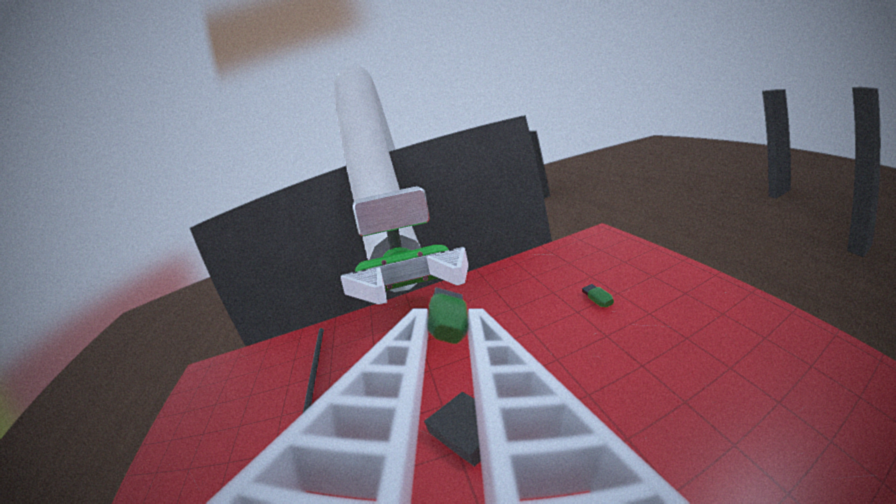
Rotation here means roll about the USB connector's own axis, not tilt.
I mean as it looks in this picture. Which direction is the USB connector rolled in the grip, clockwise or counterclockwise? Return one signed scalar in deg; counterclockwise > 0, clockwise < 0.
-16
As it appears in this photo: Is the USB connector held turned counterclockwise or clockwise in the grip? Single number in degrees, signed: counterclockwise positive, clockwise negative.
-16
